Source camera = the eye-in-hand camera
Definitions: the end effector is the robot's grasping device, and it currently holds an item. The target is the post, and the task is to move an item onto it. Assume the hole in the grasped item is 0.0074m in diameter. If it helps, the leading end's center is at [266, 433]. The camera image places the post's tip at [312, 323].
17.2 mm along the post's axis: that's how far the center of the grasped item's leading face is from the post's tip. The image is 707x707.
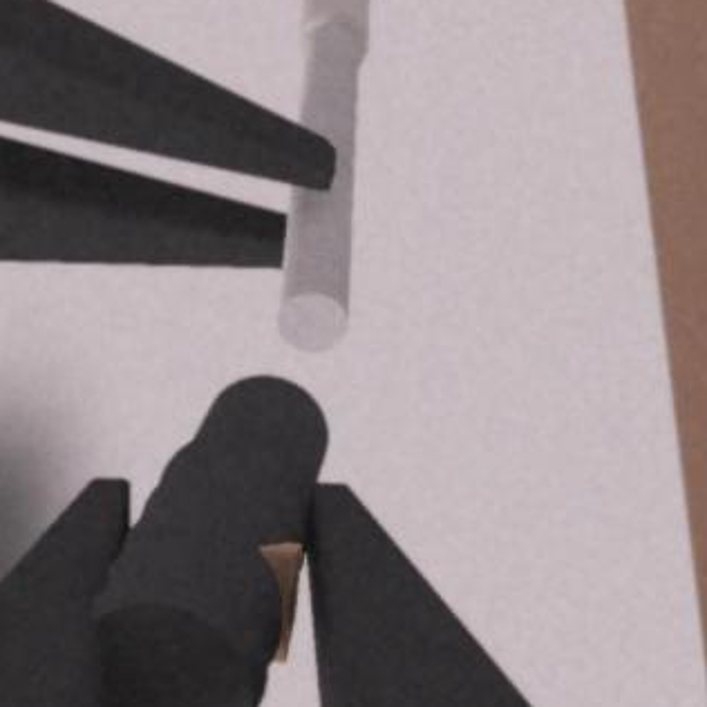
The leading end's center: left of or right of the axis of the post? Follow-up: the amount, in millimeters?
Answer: 3 mm left
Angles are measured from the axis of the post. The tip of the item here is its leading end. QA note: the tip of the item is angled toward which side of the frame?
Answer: Right
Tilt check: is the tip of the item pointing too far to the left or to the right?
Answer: right
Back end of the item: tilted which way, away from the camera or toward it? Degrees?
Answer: Toward the camera, 16°
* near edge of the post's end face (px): [315, 293]
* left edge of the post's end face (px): [277, 320]
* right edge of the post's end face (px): [348, 326]
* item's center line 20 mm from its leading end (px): [227, 527]
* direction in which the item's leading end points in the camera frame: [0.21, -0.37, 0.91]
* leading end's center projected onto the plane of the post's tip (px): [278, 323]
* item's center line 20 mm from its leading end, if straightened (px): [250, 591]
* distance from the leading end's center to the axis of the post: 3 mm
